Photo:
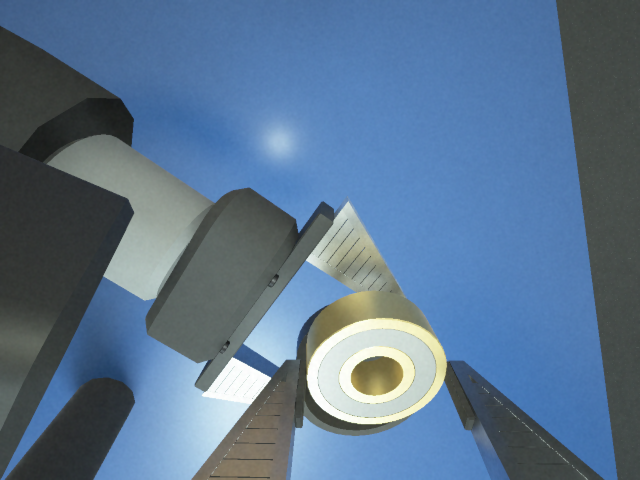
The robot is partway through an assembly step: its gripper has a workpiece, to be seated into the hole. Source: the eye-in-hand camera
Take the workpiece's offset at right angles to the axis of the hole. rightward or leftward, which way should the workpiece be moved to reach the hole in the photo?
leftward

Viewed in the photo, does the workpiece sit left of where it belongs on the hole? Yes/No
No

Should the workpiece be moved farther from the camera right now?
Yes

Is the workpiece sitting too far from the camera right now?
No
